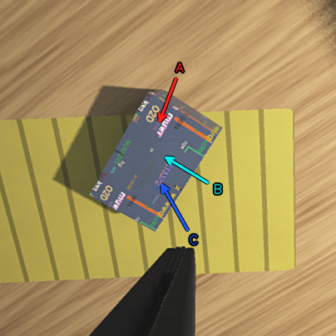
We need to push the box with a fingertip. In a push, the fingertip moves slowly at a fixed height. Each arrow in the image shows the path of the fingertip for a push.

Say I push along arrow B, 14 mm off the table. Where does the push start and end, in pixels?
From [207, 182] to [166, 157]

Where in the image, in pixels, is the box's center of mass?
[160, 159]

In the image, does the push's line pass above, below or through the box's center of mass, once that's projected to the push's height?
Through it

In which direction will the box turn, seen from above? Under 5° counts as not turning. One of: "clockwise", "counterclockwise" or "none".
none
